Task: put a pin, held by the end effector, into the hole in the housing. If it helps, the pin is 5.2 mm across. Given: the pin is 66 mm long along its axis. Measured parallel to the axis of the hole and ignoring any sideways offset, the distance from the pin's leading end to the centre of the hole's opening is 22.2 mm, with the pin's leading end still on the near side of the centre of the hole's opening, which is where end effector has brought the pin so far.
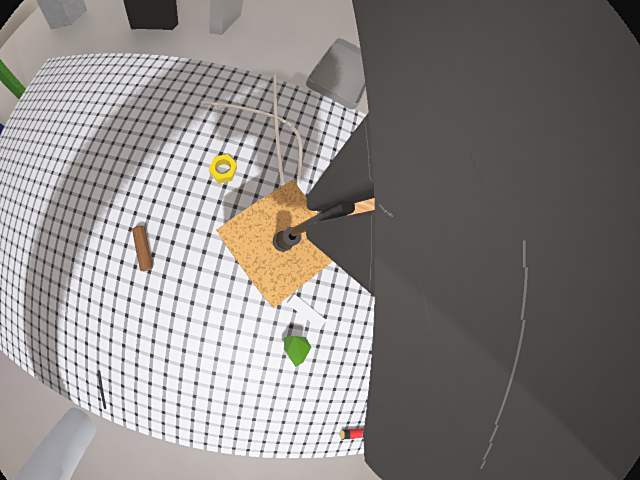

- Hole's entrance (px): (292,236)
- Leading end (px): (294,231)
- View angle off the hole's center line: 15°
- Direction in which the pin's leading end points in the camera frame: [-0.35, 0.05, 0.93]
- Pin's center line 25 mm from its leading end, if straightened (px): (306,224)
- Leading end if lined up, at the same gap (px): (300,231)
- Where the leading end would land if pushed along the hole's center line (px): (286,236)
